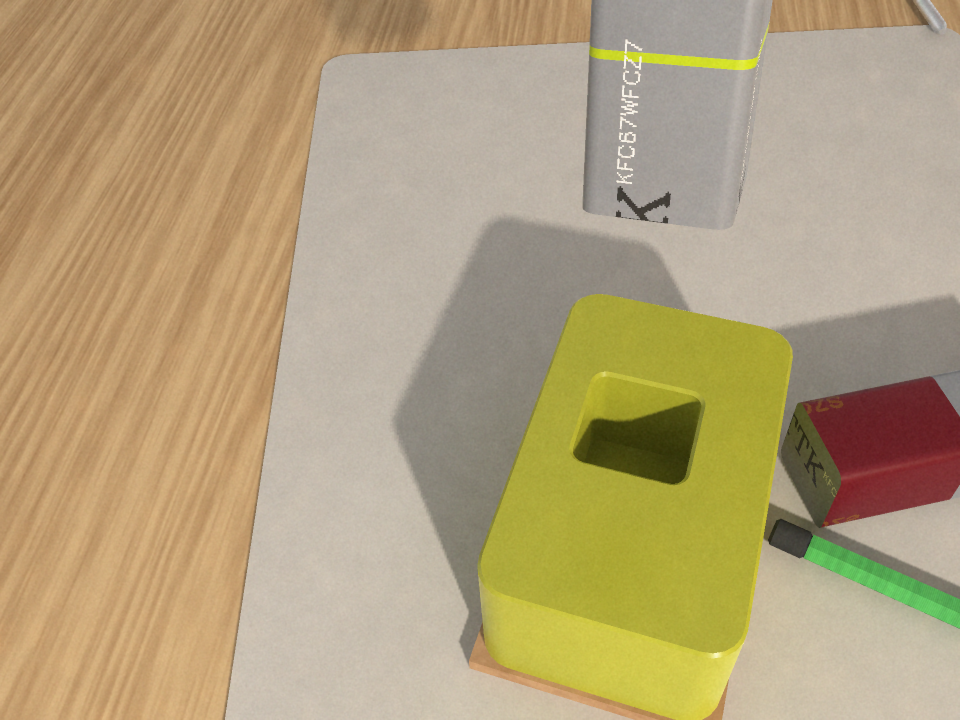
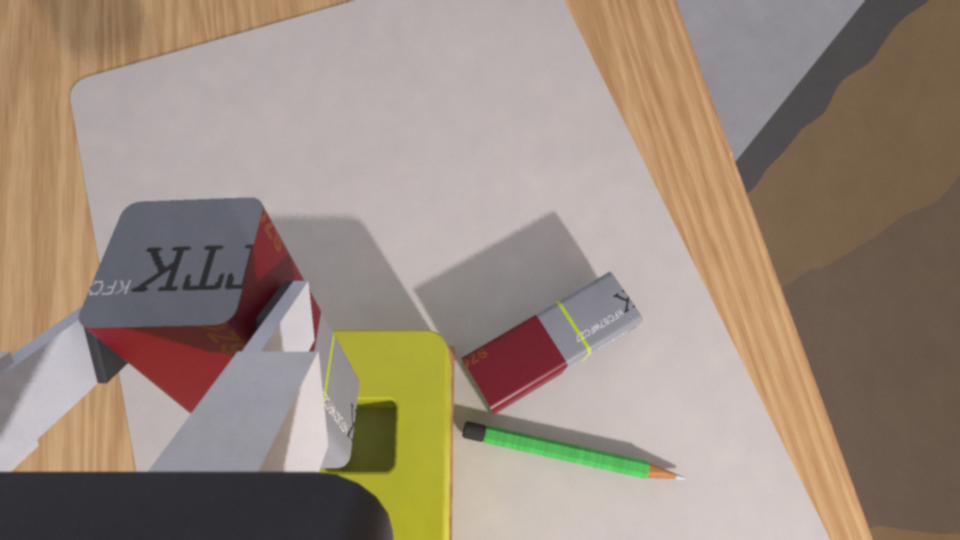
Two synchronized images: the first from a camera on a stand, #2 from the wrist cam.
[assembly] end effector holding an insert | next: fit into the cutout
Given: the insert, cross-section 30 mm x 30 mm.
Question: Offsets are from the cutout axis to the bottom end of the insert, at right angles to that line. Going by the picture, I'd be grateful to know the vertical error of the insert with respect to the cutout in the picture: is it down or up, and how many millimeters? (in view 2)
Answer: Down, 0.8 mm

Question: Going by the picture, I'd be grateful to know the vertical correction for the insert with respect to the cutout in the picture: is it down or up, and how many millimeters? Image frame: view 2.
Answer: Up, 0.8 mm

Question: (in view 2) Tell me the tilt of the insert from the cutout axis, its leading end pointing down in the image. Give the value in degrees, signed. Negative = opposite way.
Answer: 15

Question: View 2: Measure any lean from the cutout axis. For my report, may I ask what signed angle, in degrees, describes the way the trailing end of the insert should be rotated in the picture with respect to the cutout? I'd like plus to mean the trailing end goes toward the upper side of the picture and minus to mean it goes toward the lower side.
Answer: -15°

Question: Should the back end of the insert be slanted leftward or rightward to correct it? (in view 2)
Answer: It should be slanted rightward.

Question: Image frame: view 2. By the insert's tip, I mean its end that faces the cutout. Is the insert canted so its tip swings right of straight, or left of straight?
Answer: Right
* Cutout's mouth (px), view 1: (638, 425)
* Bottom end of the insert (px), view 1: (666, 191)
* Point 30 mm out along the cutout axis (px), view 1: (648, 355)
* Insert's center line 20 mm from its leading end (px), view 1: (675, 96)
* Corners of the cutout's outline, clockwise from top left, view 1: (597, 371), (704, 395), (683, 485), (569, 456)
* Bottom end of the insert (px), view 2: (307, 419)
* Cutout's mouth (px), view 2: (360, 434)
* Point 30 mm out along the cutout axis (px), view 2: (346, 429)
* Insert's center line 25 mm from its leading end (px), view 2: (280, 387)
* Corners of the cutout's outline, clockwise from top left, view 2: (327, 399), (396, 399), (393, 472), (321, 472)
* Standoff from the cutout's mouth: 84.0 mm
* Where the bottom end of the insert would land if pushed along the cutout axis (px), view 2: (357, 436)
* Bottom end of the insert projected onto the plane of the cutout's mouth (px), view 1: (633, 426)
